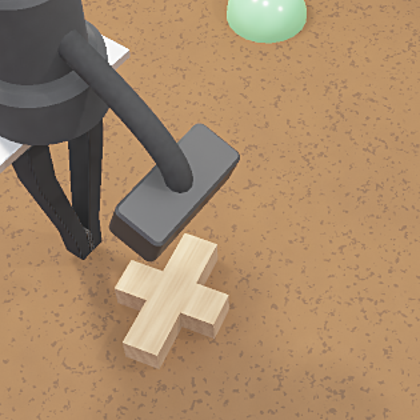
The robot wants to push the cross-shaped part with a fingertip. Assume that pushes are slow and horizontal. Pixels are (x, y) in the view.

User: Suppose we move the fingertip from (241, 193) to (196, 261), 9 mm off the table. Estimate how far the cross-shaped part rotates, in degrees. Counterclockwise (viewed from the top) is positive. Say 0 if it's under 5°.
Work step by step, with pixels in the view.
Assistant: In the view, it goes mostly down.
The center of mass is at (172, 298).
The push's line passes through the center of mass.
Pushing down, through the center of mass, slides it with almost no turn.
Answer: 0
